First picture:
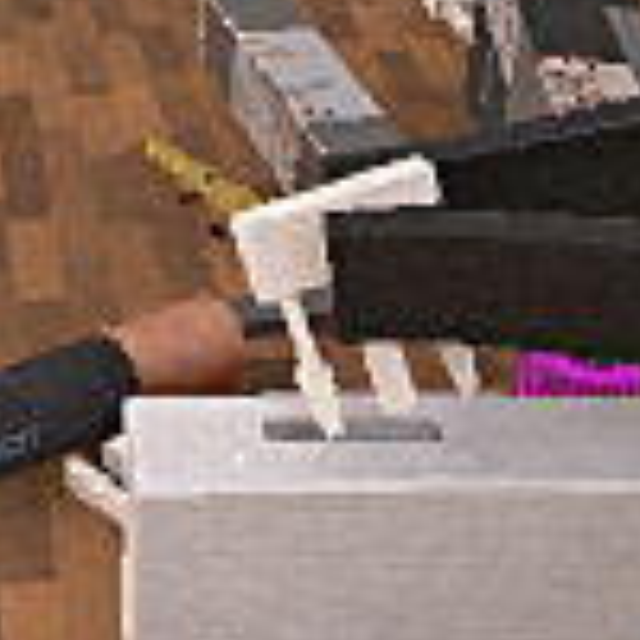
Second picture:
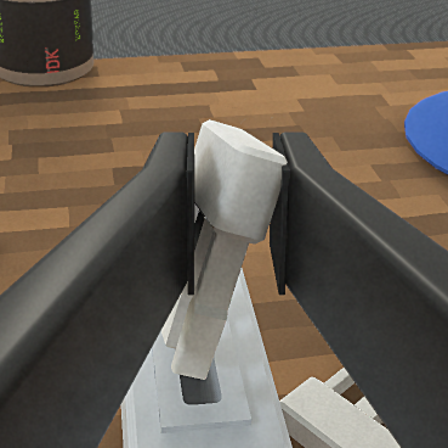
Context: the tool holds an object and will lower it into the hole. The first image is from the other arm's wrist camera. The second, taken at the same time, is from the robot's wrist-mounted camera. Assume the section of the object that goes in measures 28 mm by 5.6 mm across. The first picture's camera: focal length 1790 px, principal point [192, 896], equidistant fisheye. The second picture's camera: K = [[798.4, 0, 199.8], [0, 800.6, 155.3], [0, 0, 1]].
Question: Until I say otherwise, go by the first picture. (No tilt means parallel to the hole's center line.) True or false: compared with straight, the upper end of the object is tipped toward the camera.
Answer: False
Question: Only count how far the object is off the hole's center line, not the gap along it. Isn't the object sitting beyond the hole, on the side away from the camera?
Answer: No
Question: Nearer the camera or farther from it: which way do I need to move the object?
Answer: Farther from it.
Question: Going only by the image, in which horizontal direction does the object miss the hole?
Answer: Rightward
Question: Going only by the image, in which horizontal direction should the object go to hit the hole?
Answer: Leftward
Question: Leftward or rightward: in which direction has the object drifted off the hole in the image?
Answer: Rightward
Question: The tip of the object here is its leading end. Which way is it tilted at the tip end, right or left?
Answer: right
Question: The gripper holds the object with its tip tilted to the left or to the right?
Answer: The tip is tilted to the right.
